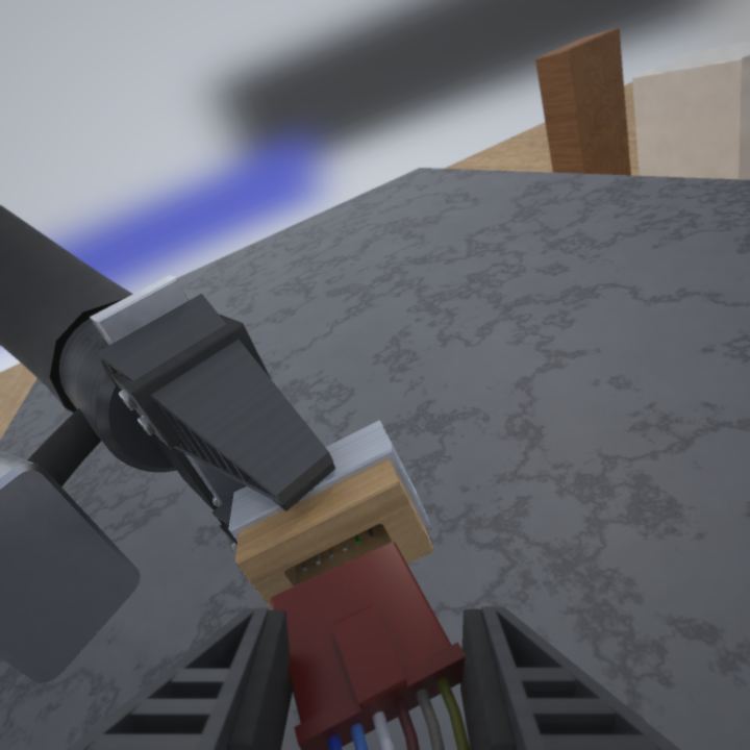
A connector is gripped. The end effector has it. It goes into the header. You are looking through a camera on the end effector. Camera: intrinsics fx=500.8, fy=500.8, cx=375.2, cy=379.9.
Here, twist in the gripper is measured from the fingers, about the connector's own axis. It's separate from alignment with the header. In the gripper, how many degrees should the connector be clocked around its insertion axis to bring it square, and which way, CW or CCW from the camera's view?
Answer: 9° CW
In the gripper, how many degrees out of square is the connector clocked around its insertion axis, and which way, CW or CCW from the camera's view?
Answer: 9° CCW
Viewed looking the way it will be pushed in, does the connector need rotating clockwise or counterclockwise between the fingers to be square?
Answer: clockwise
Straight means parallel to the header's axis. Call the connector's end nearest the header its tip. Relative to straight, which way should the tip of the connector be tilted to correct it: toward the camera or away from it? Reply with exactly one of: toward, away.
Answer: away
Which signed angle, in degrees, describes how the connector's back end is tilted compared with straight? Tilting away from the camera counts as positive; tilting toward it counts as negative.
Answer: +10°
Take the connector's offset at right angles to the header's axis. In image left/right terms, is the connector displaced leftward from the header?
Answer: Yes
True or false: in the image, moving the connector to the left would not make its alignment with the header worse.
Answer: False
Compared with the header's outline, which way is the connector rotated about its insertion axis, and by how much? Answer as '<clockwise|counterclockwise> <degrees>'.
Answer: clockwise 12
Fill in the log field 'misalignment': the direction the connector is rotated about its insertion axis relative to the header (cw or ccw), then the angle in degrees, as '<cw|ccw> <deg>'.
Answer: cw 12
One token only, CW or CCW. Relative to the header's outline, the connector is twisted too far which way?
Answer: CW
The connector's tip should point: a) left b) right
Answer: b
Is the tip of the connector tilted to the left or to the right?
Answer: The tip is tilted to the left.
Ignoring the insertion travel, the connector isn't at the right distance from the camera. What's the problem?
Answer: It's too close to the camera.
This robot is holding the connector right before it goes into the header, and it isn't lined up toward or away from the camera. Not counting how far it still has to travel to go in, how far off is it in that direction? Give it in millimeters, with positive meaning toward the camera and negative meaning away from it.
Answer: +10.8 mm
